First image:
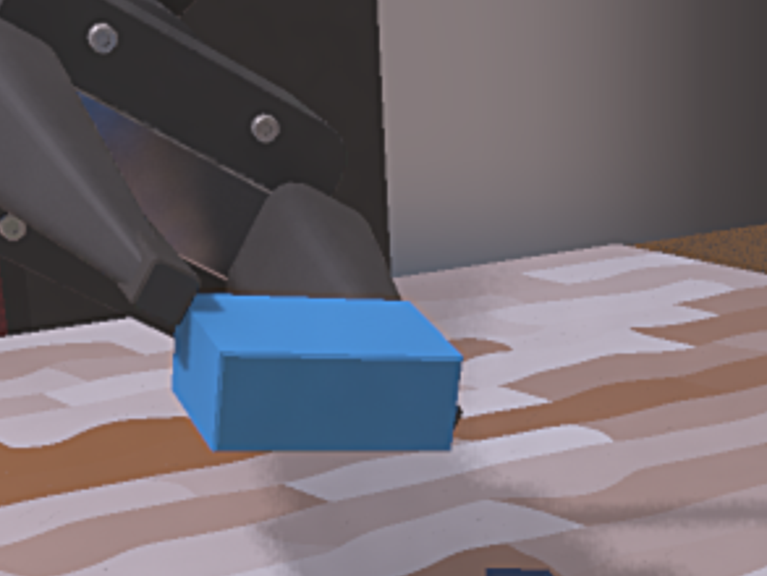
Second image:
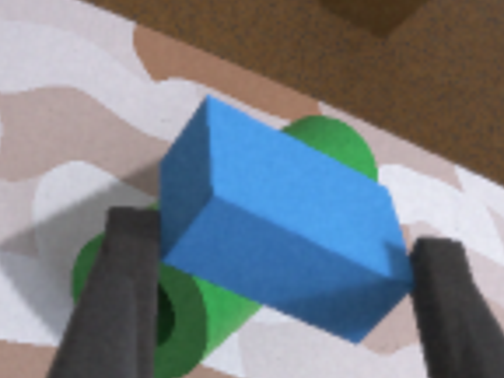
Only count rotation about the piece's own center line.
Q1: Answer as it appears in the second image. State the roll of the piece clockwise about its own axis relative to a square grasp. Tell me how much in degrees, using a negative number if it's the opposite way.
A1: 24
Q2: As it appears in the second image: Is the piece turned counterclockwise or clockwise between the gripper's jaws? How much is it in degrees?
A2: Clockwise, 24°
